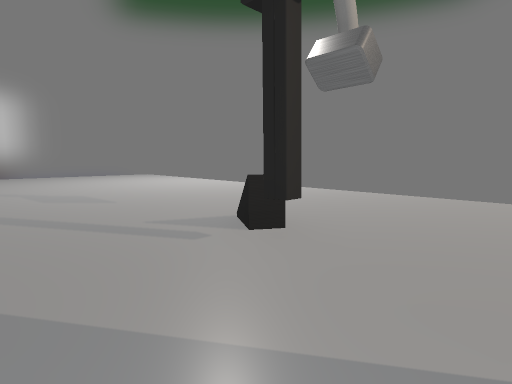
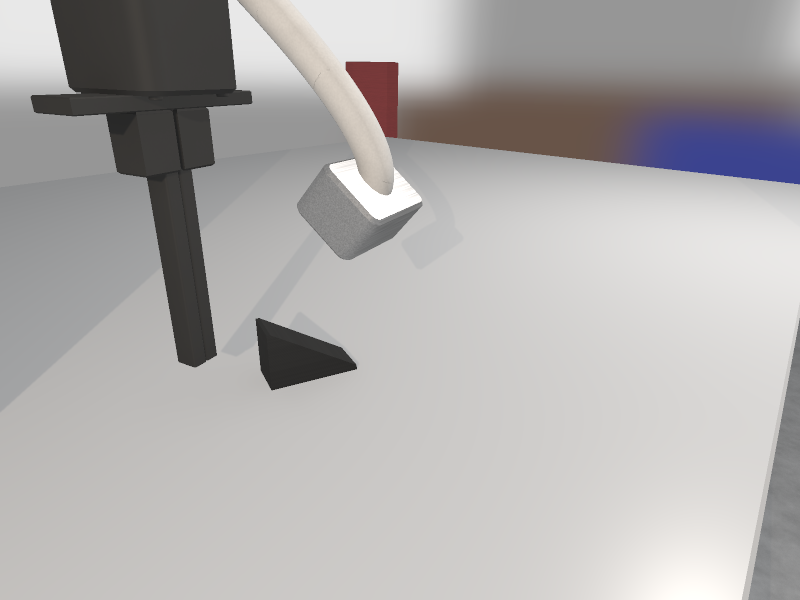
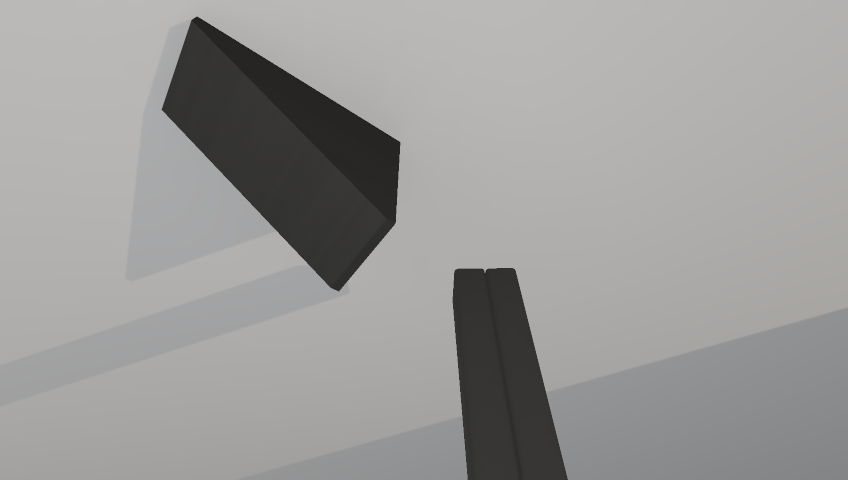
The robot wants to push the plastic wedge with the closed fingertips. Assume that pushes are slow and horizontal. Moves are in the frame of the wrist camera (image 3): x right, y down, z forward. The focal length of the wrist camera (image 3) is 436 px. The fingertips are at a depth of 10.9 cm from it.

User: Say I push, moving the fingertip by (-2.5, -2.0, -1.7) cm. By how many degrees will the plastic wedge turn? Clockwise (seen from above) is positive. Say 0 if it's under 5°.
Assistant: -15

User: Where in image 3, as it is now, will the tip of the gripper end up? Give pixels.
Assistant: (374, 200)
